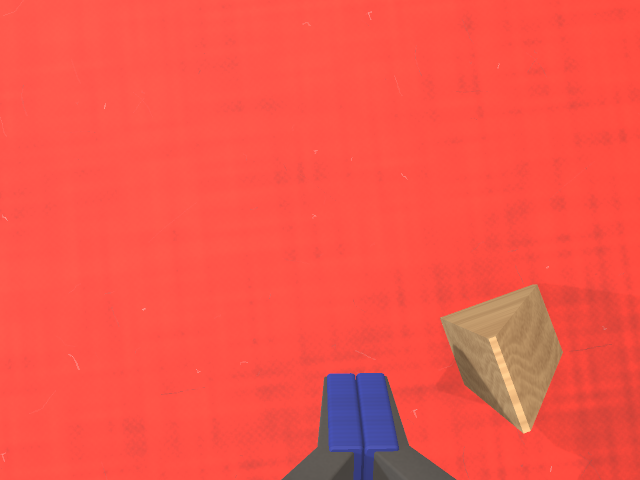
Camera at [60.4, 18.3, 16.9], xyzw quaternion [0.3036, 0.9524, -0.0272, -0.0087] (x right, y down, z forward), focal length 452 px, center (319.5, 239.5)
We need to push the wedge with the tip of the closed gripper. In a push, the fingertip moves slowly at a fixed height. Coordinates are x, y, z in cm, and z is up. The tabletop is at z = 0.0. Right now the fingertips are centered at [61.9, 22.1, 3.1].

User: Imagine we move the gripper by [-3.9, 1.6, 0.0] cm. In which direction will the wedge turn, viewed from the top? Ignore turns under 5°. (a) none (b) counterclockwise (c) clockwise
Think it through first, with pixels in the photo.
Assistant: The push goes from [355, 397] to [490, 364].
In the photo, it goes mostly right.
The center of mass is at [503, 347]. Projected to the push's height, it's at [523, 356].
The push's line passes through the center of mass.
Pushing right, through the center of mass, slides it with almost no turn.
Answer: a

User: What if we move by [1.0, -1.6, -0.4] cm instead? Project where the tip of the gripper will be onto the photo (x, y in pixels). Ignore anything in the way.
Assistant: [297, 369]

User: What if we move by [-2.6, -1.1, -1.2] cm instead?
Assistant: [397, 310]
